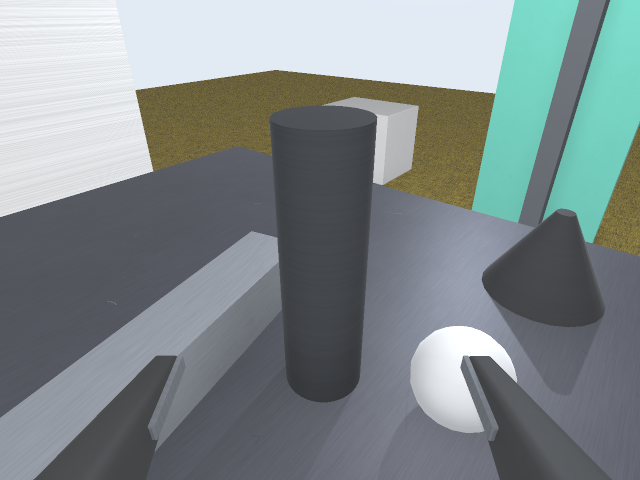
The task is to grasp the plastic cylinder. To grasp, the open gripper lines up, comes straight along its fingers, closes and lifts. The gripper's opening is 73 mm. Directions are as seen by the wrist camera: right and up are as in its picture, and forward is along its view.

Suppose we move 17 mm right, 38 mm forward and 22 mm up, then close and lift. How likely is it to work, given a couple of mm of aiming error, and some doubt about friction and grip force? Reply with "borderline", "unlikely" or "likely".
borderline

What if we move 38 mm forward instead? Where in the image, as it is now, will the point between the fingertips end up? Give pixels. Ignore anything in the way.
[321, 328]

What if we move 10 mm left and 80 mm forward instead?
[299, 308]

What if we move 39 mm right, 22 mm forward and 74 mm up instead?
[443, 107]

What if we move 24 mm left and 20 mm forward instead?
[244, 341]

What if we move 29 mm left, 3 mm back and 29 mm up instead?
[209, 250]

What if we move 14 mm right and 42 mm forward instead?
[360, 326]

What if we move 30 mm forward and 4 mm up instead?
[320, 321]
